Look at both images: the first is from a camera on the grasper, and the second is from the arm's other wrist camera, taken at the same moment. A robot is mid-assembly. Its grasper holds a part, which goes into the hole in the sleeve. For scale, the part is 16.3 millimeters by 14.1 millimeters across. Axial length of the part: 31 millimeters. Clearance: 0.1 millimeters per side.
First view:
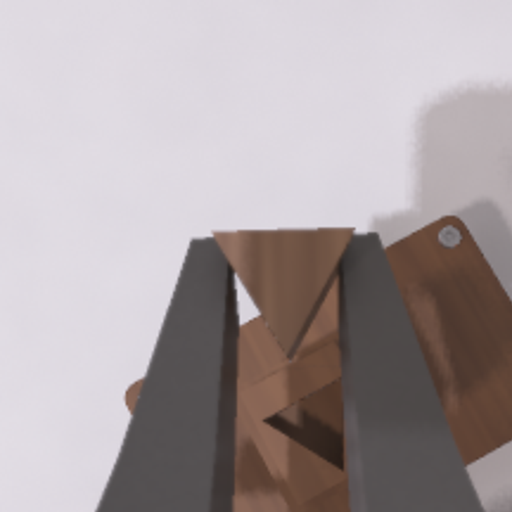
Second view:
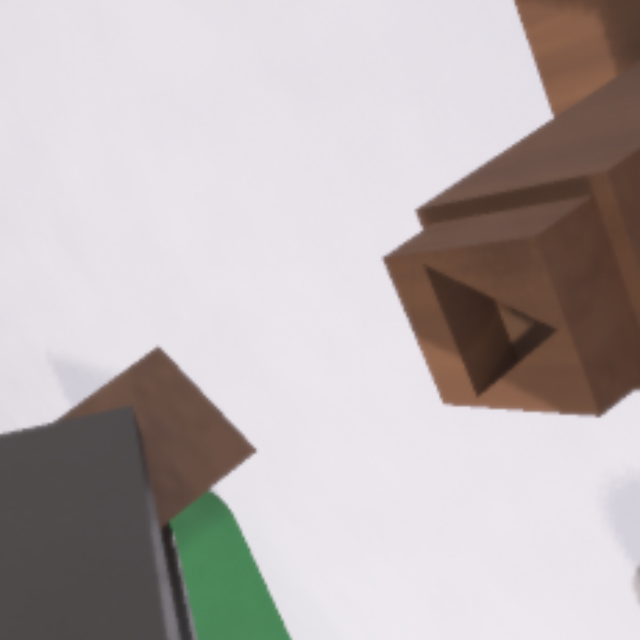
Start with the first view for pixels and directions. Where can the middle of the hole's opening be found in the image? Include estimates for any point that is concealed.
[316, 421]

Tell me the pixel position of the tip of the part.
[288, 300]

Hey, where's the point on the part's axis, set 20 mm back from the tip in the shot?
[286, 283]

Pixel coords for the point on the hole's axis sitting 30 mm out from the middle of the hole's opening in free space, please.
[321, 416]

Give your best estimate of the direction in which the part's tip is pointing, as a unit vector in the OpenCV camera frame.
[0.01, 0.12, 0.99]

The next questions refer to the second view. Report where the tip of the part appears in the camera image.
[200, 415]

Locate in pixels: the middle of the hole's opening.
[483, 331]

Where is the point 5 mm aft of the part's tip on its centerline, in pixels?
[167, 440]

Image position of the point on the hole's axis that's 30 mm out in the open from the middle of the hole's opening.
[264, 488]

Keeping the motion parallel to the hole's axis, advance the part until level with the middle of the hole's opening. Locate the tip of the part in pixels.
[364, 303]

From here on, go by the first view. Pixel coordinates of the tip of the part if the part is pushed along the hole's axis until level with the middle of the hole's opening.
[290, 324]

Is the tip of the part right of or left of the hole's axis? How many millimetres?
4.6 mm left

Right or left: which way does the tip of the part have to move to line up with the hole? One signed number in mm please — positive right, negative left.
4.6

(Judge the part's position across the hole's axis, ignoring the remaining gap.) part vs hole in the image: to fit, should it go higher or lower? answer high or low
low

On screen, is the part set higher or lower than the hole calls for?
higher

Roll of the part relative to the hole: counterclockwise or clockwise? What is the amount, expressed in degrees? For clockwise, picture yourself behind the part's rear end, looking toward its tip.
27 degrees clockwise

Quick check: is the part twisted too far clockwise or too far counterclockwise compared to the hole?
clockwise

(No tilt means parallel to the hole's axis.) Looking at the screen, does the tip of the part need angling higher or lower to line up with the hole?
Lower

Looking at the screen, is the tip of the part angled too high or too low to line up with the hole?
Too high

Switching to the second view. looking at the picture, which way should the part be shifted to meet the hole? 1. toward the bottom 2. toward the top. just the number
1
